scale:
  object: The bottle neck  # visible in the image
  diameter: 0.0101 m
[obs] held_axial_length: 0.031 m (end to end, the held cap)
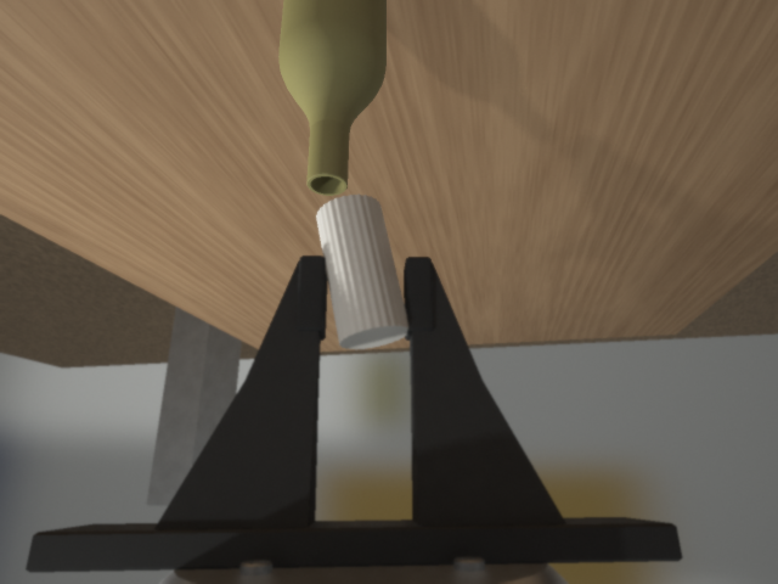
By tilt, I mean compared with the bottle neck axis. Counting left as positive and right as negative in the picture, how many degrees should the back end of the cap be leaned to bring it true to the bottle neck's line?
12°

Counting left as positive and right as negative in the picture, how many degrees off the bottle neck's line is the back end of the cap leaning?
-12°

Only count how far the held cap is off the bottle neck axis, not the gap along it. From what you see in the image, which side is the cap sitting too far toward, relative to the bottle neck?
The right

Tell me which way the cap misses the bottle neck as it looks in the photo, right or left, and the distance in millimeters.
Right, 5.4 millimeters

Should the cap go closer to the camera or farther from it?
Farther

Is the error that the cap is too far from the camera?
No

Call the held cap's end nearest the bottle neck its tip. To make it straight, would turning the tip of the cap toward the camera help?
Yes

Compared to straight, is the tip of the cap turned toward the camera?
No
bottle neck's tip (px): (327, 185)
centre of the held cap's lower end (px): (348, 212)
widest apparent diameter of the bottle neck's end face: 41 px
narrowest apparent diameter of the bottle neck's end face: 22 px
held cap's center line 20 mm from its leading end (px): (365, 292)
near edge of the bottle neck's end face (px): (327, 174)
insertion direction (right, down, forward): [0.00, -0.94, 0.34]
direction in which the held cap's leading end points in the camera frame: [-0.21, -0.92, 0.34]
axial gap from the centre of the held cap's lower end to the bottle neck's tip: 0.0102 m
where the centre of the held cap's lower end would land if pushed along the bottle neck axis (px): (350, 174)
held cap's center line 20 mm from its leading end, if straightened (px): (346, 294)
